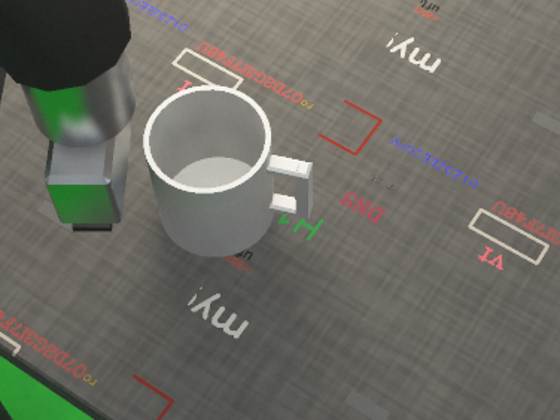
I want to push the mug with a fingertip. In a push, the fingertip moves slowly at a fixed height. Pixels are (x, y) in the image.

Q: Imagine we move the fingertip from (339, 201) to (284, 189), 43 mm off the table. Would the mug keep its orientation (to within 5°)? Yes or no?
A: Yes
